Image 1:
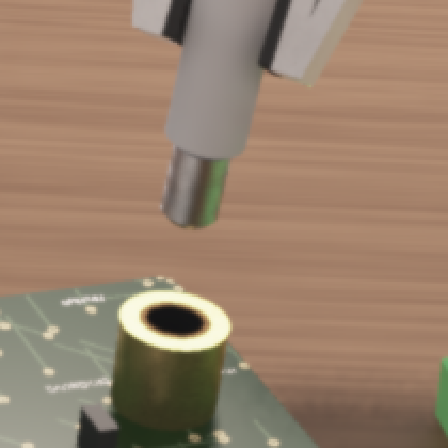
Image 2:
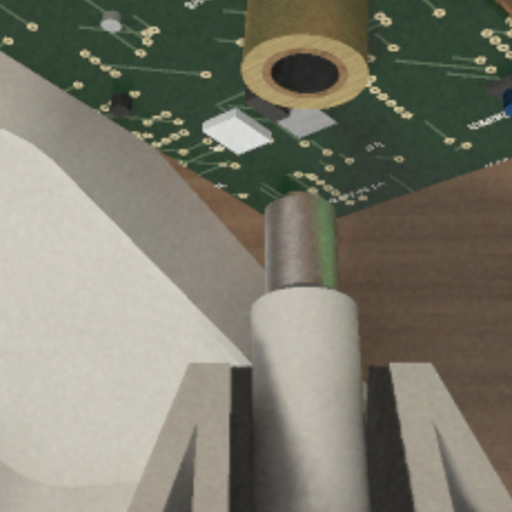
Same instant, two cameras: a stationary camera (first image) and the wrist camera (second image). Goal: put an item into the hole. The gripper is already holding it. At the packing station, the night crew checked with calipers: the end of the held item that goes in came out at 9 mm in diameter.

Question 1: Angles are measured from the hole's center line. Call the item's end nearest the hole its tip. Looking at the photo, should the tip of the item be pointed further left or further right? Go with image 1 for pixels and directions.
It should be pointed further right.
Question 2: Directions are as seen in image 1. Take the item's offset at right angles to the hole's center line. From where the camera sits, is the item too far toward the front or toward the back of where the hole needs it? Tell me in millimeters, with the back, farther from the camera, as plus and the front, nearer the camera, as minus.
-1.7 mm
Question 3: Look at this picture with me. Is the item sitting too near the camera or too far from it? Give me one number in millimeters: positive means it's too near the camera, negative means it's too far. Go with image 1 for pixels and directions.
+1.7 mm
